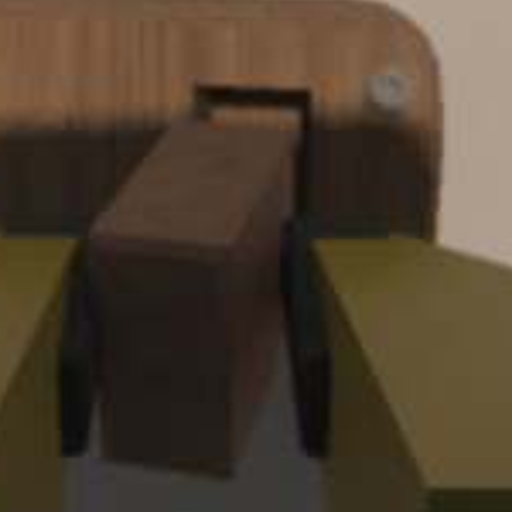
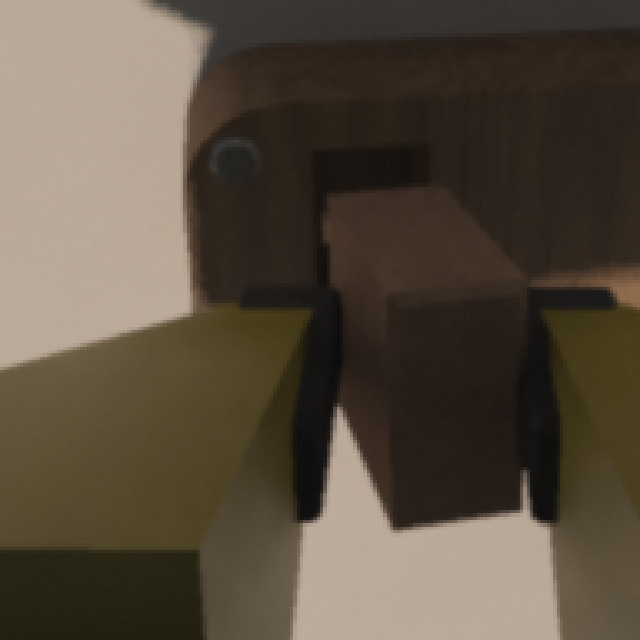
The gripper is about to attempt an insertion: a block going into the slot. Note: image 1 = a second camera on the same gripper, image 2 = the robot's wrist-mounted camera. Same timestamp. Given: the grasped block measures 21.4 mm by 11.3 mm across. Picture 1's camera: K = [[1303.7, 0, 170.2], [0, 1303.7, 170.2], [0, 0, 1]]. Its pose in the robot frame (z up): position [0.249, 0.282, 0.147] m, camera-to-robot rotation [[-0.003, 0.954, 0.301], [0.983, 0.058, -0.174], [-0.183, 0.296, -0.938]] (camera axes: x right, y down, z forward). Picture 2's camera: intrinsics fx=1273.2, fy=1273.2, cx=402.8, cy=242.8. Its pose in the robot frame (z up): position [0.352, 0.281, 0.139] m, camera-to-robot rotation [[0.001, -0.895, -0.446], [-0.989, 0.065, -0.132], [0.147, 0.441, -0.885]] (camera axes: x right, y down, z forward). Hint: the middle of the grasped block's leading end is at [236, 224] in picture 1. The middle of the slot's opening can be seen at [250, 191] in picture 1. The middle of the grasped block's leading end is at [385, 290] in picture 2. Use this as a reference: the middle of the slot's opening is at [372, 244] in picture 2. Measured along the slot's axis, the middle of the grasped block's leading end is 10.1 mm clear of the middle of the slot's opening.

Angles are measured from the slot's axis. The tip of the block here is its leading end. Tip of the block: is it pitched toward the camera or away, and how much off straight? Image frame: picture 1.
Toward, 7°

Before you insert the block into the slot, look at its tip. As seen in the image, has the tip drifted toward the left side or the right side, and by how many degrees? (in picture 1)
The right side, 3 degrees

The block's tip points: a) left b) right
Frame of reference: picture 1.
b
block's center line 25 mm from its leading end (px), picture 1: [164, 357]
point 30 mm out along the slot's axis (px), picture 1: [204, 305]
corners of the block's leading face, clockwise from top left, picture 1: [187, 126], [286, 134], [283, 318], [190, 307]
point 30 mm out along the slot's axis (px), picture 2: [417, 401]
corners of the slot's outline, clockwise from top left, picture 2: [311, 149], [430, 143], [428, 331], [318, 340]
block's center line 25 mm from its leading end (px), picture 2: [456, 405]
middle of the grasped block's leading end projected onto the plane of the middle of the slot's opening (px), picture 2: [373, 244]
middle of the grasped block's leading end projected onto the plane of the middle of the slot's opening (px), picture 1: [249, 191]
